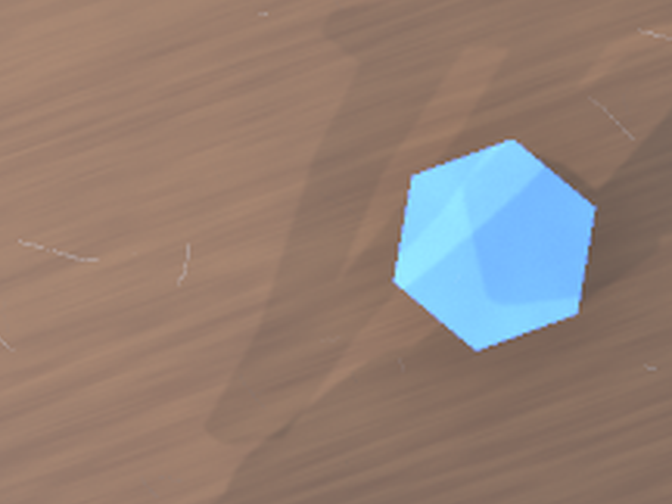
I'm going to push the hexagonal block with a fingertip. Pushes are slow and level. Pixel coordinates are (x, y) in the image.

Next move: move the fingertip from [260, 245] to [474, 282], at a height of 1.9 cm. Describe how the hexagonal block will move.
It slides, and turns counterclockwise by about 20° (seen from above).

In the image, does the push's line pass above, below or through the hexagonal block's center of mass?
Below it

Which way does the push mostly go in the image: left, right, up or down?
right
